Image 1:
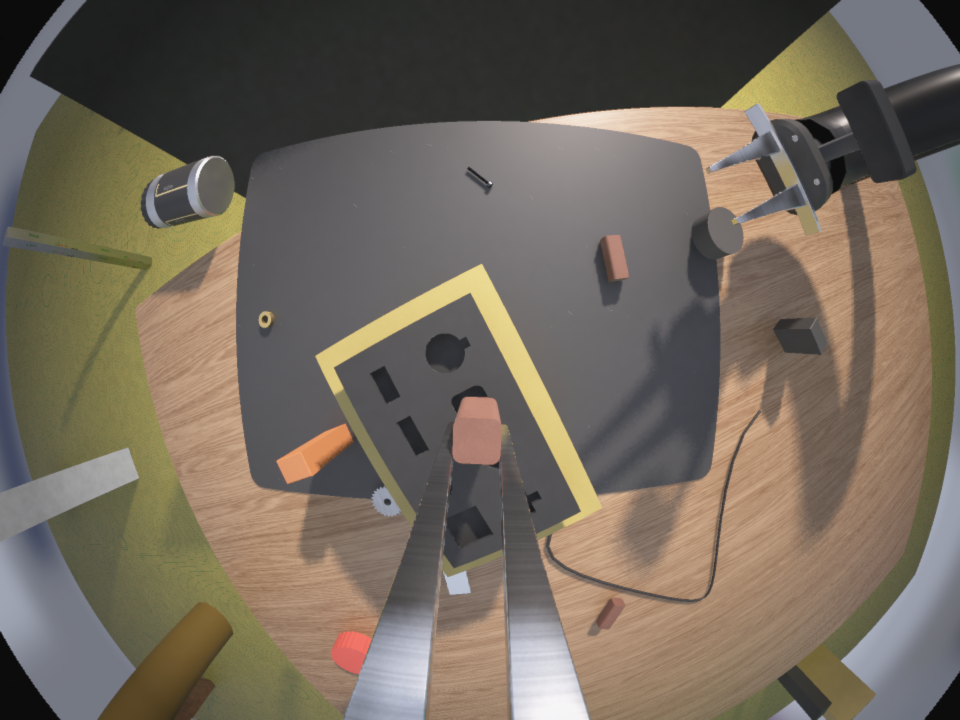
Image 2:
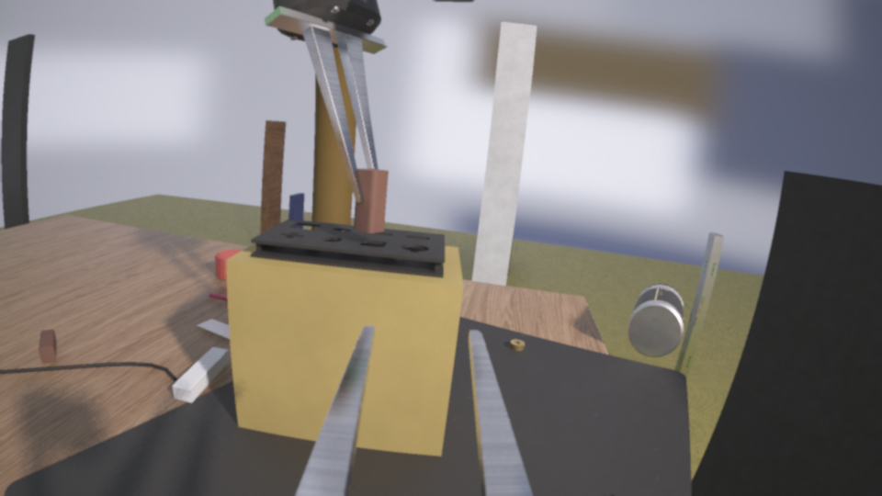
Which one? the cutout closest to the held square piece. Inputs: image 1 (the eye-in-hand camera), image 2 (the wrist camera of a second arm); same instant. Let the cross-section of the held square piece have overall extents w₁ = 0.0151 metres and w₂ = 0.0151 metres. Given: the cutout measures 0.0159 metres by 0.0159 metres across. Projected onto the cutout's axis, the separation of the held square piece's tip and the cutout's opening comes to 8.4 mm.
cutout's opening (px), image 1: (472, 406)
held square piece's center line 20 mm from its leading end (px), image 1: (477, 427)
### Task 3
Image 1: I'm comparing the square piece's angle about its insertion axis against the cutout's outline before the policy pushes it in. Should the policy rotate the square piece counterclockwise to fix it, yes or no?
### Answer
Yes.
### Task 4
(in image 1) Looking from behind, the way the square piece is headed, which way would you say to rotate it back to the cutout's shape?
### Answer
Counterclockwise.
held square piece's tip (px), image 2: (368, 230)
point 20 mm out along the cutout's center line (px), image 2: (375, 211)
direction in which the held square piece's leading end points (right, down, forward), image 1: [-0.03, -0.08, 1.00]
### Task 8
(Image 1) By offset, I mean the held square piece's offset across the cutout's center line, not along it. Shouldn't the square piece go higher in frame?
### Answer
Yes
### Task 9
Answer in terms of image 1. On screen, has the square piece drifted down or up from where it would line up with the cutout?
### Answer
Down
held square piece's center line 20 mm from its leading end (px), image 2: (371, 197)
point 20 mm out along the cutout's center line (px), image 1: (471, 416)
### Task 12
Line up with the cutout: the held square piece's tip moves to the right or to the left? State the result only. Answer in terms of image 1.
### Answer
left
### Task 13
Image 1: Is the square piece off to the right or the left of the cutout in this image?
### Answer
The right
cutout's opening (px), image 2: (372, 243)
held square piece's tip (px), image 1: (478, 415)
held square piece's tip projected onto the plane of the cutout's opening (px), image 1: (478, 411)
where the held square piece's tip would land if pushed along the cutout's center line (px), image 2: (367, 243)
